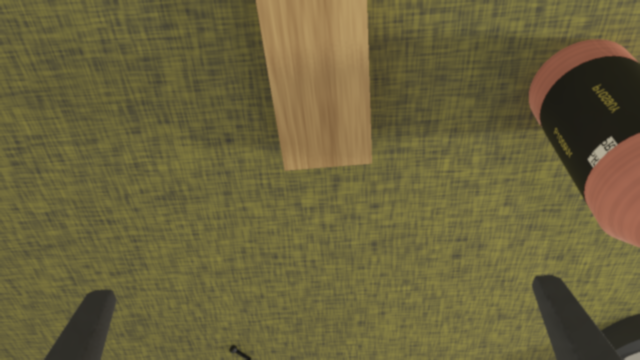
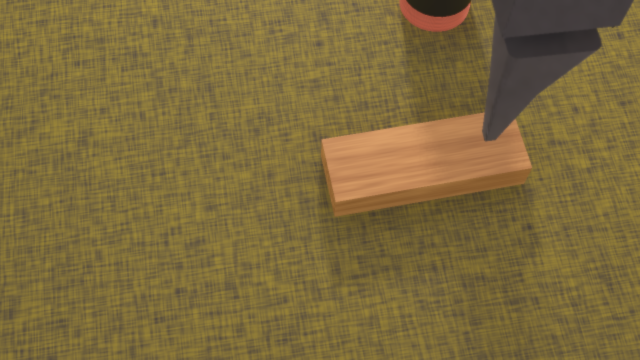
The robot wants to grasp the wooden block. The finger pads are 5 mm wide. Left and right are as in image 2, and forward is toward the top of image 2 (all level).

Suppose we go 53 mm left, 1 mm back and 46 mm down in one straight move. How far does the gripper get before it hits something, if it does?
All the way
